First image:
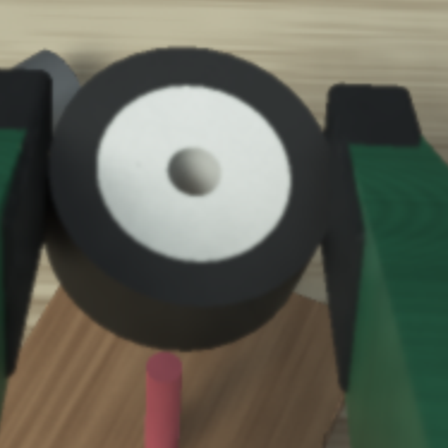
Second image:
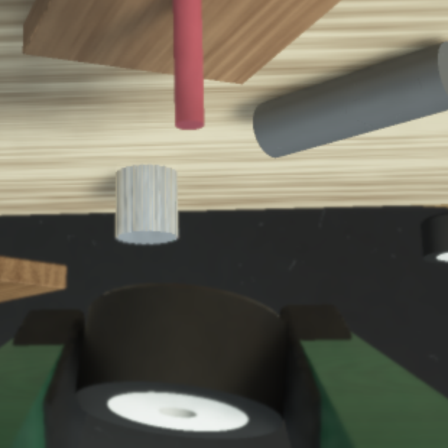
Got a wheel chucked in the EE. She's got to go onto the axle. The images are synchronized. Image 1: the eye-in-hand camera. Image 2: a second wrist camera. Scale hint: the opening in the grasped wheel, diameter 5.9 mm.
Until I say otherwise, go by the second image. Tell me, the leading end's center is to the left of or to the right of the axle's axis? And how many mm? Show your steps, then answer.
Leading end at (188, 320), axle at (189, 125)
Gap along the axis ≈ 32.2 mm
Pushed straight on, it lands at (184, 122)
Its miss has a component of 5.1 px to the left
Scale that way ≈ 6.11 px/mm
Offset = 5.1 / 6.11 = 0.8 mm
Answer: 0.8 mm left
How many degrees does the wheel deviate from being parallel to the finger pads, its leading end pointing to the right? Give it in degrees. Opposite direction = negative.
+7
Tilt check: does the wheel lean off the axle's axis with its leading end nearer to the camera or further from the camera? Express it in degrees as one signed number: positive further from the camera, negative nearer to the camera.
+13
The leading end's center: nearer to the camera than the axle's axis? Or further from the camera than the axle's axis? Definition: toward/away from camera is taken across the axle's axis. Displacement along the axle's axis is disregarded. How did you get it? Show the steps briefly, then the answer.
The second image: leading end at (188, 320), axle at (189, 125)
The first image: leading end at (175, 228), axle at (164, 367)
Let g be the gap along the axis, d the offset away from the second image's camera, and s the offset to the right in the second image
s ≈ -0.8 mm
In the second image it looks 29.9 mm out along the axis: 0.94 g + 0.34 d = 29.9
In the first image it looks 16.0 mm out along the axis: 0.53 g + 0.85 d + 0.01 s = 16.0
Solving: g = 32.3 mm, d = -1.3 mm
Answer: Nearer
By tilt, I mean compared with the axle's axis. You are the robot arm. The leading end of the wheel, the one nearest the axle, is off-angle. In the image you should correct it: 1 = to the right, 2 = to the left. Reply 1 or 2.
2
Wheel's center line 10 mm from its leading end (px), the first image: (188, 190)
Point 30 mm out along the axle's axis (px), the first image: (168, 230)
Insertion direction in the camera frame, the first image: [-0.03, 0.58, 0.81]
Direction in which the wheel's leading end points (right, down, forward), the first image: [-0.15, 0.39, 0.91]
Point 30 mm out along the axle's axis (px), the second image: (193, 306)
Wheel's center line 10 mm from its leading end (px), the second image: (181, 383)
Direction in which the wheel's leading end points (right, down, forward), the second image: [0.11, -0.89, 0.44]
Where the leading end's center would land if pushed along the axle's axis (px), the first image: (170, 376)
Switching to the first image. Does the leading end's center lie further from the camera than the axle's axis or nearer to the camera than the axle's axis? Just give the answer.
Nearer
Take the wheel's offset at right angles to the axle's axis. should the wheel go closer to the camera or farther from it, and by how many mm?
farther from the camera, 1.4 mm
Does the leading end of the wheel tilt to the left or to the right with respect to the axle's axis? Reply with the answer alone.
Left
